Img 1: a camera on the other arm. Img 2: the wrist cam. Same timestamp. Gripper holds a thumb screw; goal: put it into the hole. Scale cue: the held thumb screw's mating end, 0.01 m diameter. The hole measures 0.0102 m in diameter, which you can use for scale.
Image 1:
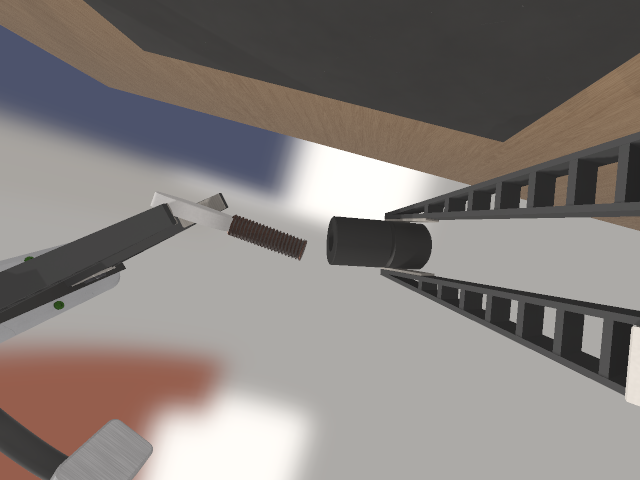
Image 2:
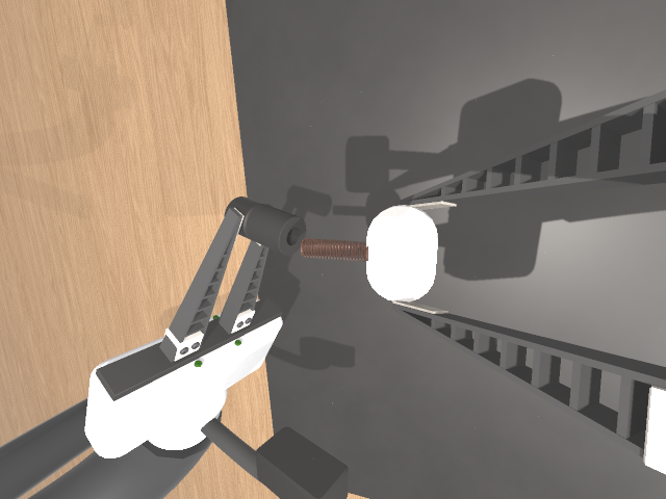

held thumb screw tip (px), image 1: x=303, y=250
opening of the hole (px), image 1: x=331, y=240
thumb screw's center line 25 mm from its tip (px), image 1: x=250, y=231
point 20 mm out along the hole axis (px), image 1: x=286, y=237
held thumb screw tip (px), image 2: x=304, y=247
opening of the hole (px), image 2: x=293, y=236
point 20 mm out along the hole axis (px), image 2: x=323, y=248
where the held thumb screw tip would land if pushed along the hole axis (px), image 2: x=286, y=240
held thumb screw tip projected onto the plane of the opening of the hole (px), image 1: x=330, y=252
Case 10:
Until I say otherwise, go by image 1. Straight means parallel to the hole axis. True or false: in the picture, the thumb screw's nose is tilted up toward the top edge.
False
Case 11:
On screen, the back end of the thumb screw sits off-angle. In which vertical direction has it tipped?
Up
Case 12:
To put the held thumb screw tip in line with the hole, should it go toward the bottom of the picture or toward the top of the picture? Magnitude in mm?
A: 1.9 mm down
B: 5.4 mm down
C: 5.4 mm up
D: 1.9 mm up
C
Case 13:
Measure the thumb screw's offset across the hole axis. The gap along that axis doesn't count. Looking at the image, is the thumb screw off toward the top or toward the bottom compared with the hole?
It's off toward the bottom of the image.
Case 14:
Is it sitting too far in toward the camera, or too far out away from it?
Too far in toward the camera
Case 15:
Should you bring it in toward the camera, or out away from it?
Out away from it
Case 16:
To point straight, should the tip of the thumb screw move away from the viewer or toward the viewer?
away
